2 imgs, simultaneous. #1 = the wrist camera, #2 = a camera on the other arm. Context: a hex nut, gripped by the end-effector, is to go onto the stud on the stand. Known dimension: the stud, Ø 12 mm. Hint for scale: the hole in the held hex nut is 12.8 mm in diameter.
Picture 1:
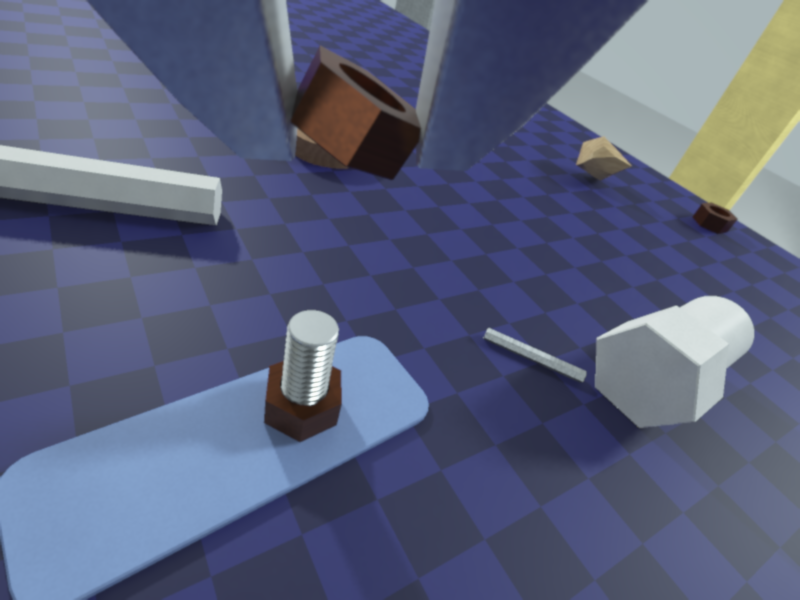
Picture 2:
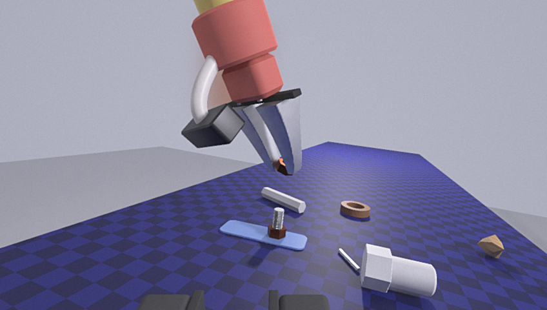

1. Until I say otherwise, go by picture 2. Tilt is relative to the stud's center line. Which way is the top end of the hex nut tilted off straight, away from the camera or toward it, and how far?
Toward the camera, 12 degrees

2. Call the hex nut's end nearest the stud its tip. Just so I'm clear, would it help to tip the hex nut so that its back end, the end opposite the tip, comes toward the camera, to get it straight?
No

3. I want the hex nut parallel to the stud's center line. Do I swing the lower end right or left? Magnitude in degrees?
19 degrees right

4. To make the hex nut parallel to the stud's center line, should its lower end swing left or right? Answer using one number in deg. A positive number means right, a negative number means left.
19
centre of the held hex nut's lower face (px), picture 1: x=342, y=141
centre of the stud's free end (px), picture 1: x=313, y=326
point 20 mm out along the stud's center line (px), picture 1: x=324, y=258
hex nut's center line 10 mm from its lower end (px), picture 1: x=372, y=89
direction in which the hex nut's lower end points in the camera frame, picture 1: [-0.55, 0.69, 0.46]
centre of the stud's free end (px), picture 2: x=279, y=209
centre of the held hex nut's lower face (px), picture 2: x=283, y=170
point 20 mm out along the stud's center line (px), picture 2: x=281, y=192
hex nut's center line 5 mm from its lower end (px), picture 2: x=285, y=167
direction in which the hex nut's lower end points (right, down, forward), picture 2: [-0.41, 0.84, 0.35]
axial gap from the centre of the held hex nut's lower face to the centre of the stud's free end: 45.5 mm
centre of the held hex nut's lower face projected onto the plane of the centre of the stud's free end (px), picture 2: x=279, y=209
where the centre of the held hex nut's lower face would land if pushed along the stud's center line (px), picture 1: x=313, y=326

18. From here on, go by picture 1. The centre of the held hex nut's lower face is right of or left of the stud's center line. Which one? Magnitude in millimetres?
0.0 mm

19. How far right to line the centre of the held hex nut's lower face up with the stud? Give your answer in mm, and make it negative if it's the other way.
0.0
